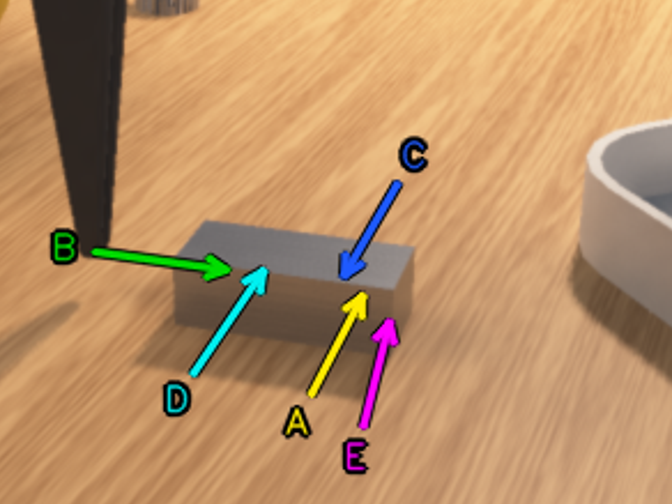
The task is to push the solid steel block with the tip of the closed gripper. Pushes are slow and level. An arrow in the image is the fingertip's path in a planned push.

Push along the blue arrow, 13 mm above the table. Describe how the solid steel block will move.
It slides, and turns clockwise by about 25° (seen from above).
